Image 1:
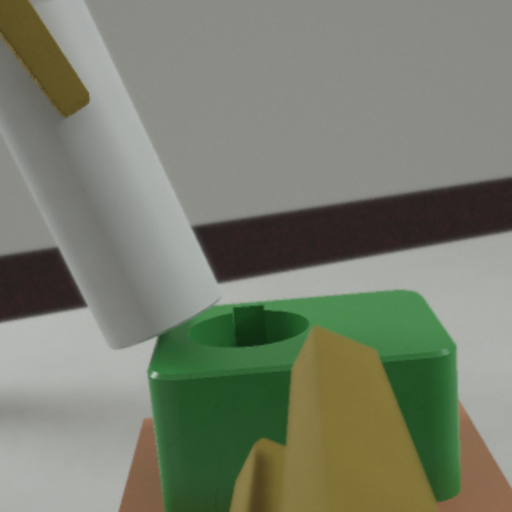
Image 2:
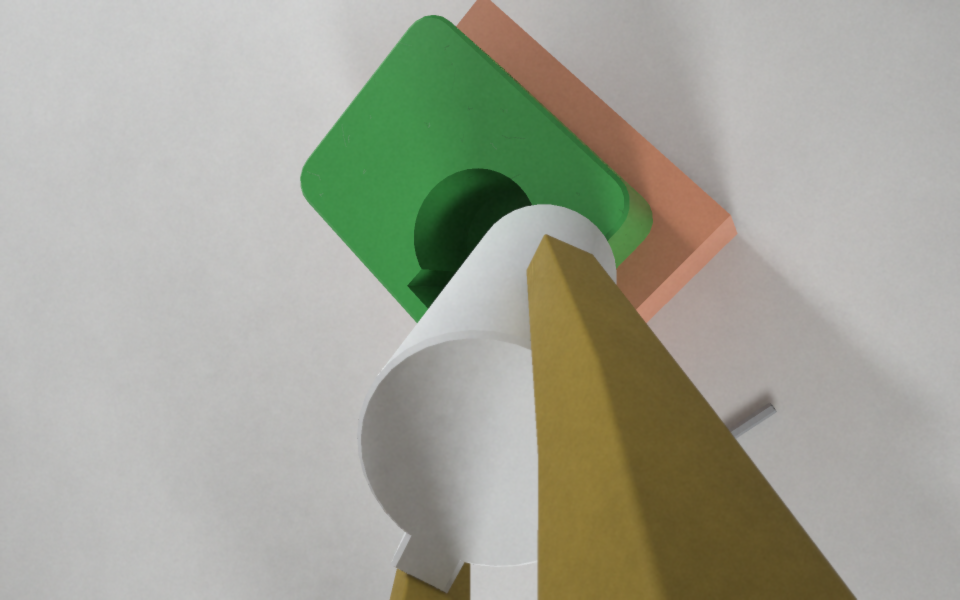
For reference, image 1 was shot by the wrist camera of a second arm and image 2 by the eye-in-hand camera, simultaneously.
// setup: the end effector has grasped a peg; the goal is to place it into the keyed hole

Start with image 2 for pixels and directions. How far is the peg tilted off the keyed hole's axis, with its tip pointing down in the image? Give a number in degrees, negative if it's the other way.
-15.2
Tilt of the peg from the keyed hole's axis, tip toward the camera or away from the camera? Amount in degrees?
Away, 13.6°
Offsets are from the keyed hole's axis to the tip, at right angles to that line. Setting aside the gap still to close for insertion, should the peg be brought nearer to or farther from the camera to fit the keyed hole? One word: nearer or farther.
farther
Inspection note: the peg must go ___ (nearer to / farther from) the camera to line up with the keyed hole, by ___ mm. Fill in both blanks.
Farther from, 23.7 mm
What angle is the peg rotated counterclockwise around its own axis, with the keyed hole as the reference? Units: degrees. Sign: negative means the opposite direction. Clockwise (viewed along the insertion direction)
15.5
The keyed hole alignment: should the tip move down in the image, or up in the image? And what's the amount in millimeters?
Up, 7.2 mm
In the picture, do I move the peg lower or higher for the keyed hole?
Move it higher in the picture.
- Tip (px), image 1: [166, 322]
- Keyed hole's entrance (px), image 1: [248, 327]
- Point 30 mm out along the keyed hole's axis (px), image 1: [239, 230]
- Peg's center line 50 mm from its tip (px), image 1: [90, 165]
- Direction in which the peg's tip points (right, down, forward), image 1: [0.41, 0.89, 0.18]
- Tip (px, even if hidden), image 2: [544, 274]
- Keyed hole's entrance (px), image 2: [473, 235]
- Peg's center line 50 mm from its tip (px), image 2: [521, 344]
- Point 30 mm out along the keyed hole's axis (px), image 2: [426, 225]
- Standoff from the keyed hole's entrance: 6.2 mm
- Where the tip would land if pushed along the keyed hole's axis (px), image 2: [550, 274]
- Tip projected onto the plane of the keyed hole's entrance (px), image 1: [169, 342]
